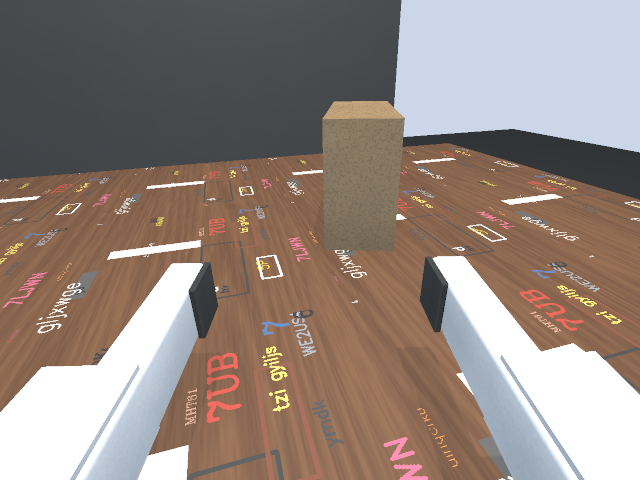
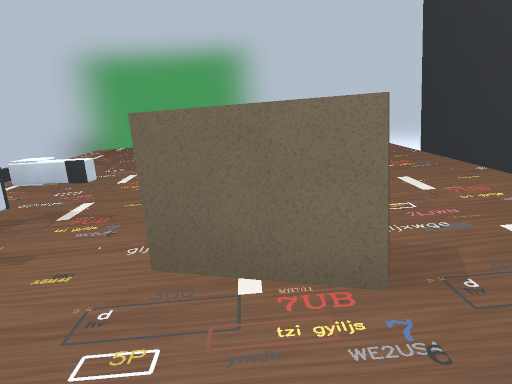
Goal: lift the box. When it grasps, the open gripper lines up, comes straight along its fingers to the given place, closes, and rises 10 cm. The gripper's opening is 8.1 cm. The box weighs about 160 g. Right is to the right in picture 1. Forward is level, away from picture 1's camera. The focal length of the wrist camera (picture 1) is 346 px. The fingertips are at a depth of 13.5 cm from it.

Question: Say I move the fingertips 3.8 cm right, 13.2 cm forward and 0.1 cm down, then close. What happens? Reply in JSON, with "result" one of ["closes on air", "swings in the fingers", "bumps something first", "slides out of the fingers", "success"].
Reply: {"result": "success"}

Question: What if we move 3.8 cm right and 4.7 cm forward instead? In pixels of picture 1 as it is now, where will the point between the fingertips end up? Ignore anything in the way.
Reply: [393, 230]

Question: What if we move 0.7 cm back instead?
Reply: [318, 292]
